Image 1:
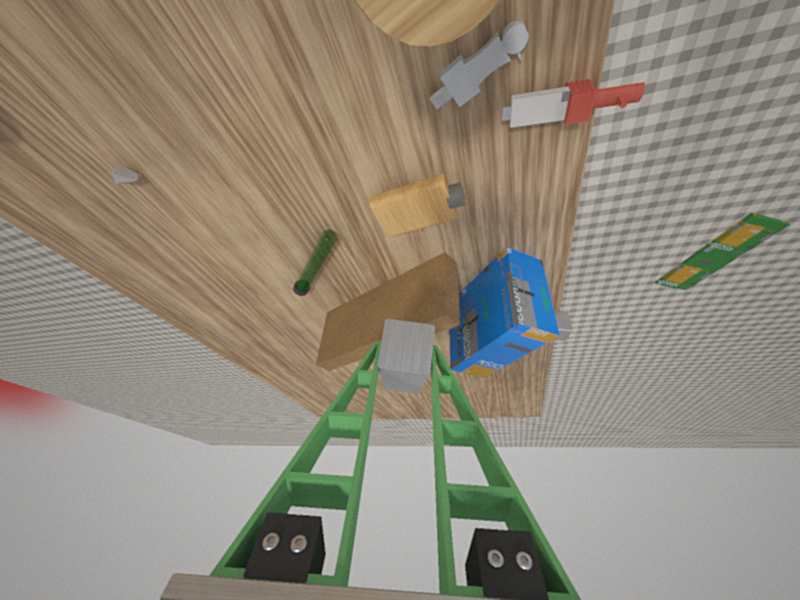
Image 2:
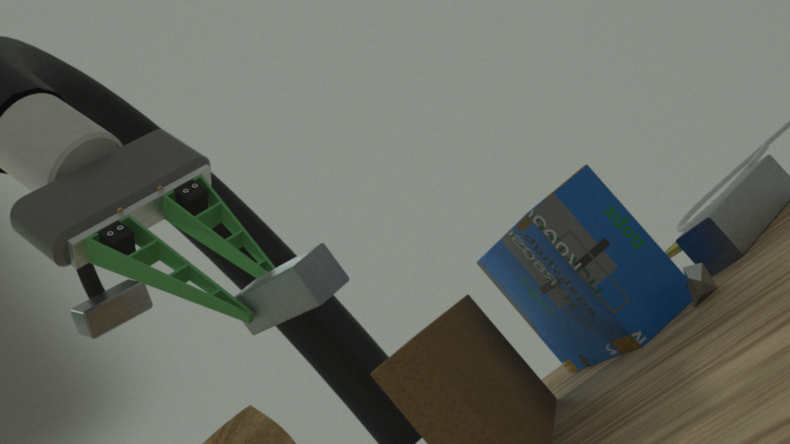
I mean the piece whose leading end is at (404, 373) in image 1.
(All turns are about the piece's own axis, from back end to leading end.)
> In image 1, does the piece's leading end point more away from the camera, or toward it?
Away
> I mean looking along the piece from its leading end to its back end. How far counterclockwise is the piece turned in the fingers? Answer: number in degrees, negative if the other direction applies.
4.3
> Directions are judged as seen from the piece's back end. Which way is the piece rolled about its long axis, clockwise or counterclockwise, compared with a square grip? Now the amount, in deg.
Clockwise, 4.3 degrees
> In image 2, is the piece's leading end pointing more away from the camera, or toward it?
Toward
